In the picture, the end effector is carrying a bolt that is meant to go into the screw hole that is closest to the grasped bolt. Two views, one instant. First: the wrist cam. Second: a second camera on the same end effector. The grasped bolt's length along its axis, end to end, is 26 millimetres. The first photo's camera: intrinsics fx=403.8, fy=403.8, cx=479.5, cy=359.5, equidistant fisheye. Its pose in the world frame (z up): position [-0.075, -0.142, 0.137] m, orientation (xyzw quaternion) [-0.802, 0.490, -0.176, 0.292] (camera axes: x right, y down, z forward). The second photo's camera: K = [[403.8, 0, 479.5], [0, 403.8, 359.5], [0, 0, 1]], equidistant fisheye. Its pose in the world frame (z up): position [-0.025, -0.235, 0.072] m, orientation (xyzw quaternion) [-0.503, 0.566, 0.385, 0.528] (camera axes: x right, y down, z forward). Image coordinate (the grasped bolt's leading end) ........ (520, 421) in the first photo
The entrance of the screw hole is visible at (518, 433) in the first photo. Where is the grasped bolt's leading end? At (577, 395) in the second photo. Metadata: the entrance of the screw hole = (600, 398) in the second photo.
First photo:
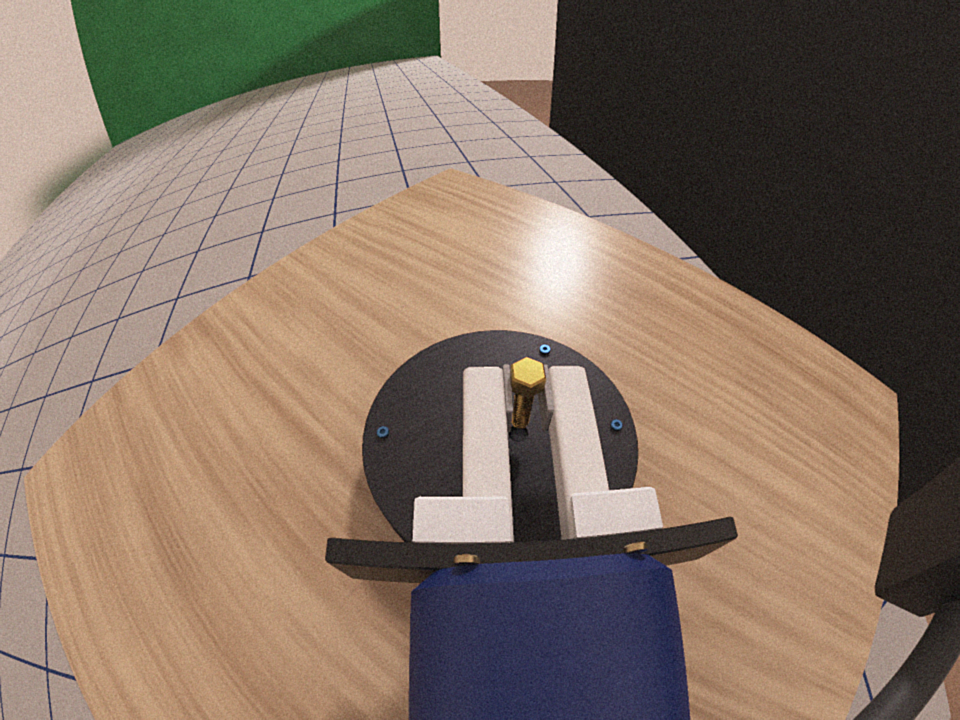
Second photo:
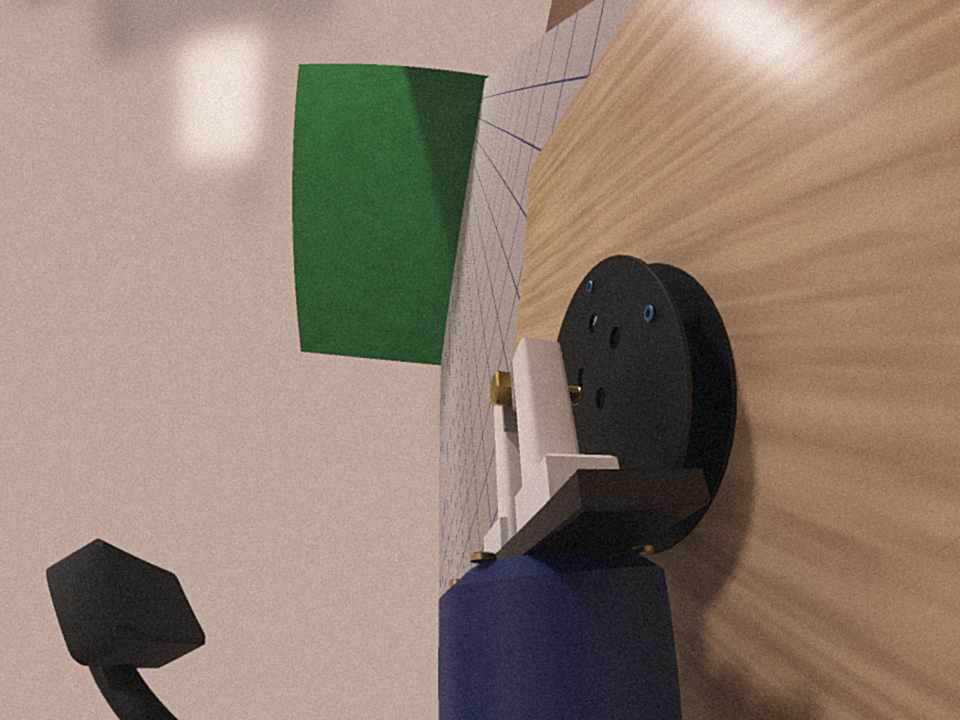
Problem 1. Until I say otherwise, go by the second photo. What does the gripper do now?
It's lined up and straight, so guide it straight in.
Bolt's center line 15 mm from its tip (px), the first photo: (524, 394)
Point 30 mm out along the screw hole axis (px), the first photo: (526, 380)
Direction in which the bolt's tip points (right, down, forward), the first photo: [-0.01, 0.64, 0.77]
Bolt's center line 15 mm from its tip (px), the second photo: (531, 391)
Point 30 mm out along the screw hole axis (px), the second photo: (506, 390)
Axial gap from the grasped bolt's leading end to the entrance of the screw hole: 8 mm
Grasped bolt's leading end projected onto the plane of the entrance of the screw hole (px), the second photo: (600, 397)
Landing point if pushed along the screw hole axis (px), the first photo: (518, 432)

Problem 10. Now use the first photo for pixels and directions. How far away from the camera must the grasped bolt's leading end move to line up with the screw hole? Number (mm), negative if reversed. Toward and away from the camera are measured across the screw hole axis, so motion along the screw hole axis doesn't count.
0
